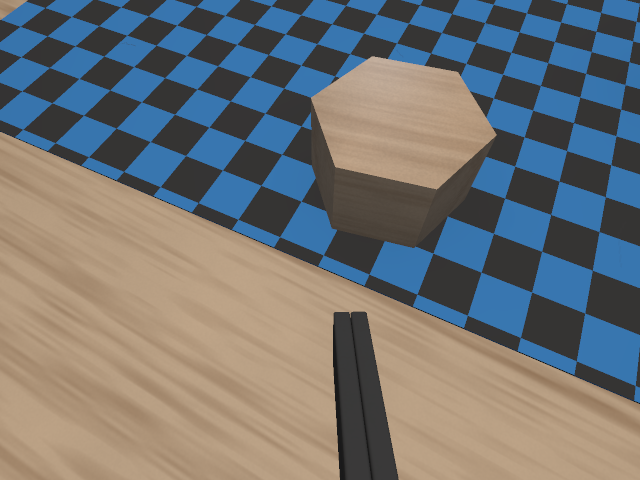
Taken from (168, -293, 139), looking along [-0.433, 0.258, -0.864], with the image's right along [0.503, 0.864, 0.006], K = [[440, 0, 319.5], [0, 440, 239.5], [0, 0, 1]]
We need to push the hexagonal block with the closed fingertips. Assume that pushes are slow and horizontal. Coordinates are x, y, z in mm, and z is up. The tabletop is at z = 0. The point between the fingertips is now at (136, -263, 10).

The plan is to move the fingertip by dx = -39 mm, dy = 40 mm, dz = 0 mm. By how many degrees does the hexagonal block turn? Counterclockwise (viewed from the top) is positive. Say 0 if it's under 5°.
0

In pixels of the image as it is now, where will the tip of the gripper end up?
(384, 190)

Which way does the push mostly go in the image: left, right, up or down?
up
